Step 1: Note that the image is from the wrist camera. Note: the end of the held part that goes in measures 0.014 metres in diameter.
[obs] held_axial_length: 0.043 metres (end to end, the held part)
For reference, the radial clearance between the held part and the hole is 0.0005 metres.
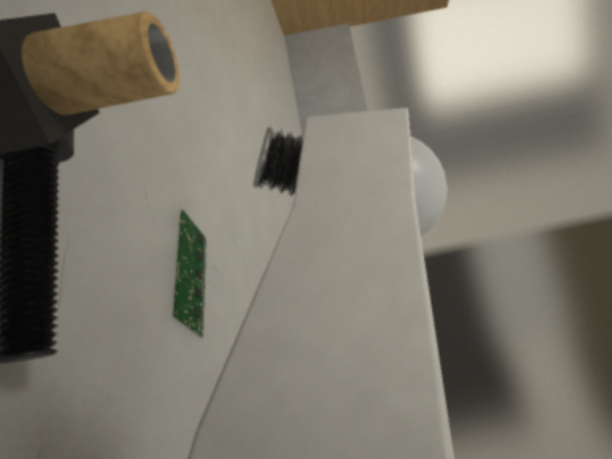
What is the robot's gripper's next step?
Swing the held part's tail end 28 degrees toward the top of the picture and 9 degrees toward the viewer, pivoting on its leading end. Shift the held part 27.2 mm toward the top of the picture and 30.4 mm away from the viewer. Then guide it straight in.
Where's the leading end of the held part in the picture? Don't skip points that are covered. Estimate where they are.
x=260, y=156
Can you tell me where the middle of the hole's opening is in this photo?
x=162, y=53
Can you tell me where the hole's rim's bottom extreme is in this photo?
x=171, y=82
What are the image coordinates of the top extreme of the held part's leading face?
x=267, y=126
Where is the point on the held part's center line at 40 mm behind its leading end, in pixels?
x=427, y=199
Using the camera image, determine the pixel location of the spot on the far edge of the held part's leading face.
x=260, y=150
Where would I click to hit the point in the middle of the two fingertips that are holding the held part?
x=368, y=173
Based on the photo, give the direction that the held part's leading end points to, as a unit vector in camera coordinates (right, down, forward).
[-0.93, -0.23, -0.28]
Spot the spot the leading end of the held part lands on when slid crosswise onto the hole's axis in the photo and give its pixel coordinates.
x=252, y=36
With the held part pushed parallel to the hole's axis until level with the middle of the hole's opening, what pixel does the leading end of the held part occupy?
x=149, y=178
